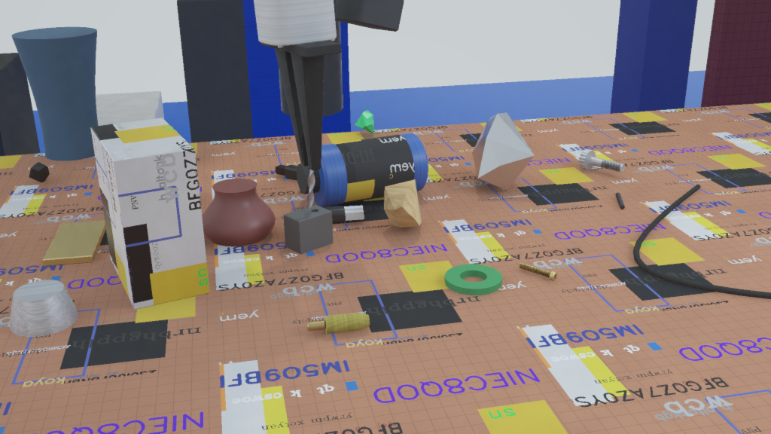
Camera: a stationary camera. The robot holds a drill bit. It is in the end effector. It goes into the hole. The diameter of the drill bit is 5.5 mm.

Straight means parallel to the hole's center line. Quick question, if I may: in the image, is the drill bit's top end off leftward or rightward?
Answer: It is off 5° rightward.
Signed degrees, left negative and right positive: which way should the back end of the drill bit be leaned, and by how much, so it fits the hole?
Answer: -5°
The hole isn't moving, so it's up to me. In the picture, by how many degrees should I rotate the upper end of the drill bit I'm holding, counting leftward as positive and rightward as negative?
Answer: 5°
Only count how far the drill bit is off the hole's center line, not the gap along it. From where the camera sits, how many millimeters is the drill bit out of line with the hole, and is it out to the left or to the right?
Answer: 3.3 mm, to the left
